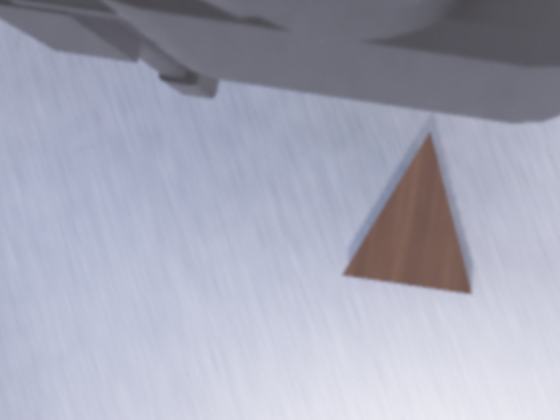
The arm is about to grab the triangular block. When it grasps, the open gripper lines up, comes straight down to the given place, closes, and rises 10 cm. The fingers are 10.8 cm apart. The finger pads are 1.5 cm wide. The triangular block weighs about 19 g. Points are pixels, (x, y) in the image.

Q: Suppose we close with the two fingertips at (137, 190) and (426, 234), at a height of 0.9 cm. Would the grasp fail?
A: Yes
